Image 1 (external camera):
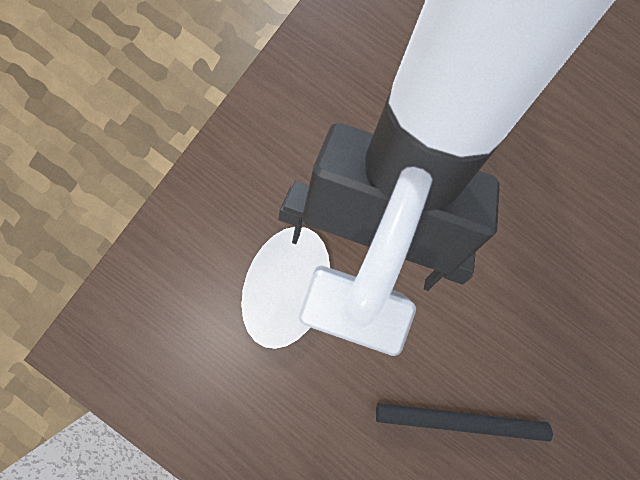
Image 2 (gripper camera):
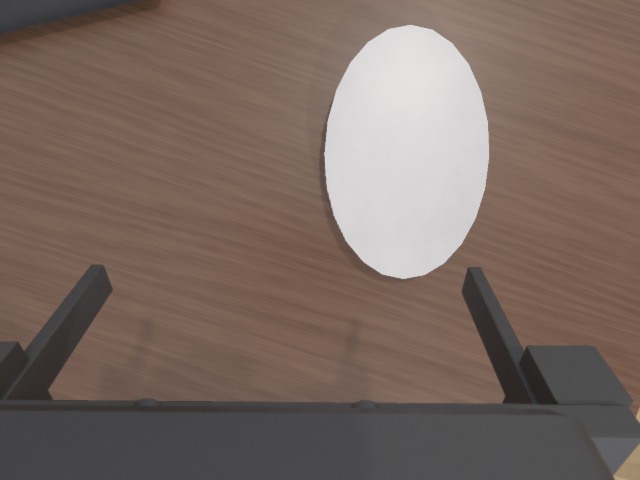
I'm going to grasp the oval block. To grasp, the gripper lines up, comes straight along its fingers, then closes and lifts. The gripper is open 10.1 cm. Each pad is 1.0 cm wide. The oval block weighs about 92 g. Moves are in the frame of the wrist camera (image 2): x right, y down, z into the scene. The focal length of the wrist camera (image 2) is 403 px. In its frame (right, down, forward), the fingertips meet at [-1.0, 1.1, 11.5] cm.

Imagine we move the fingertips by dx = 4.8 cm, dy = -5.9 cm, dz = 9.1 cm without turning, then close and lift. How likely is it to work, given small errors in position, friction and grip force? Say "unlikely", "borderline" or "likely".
likely

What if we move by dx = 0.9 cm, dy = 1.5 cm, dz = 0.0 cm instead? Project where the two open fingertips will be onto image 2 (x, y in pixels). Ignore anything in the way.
[140, 328] and [495, 331]

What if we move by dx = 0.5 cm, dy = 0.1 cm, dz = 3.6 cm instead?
[172, 272] and [443, 274]
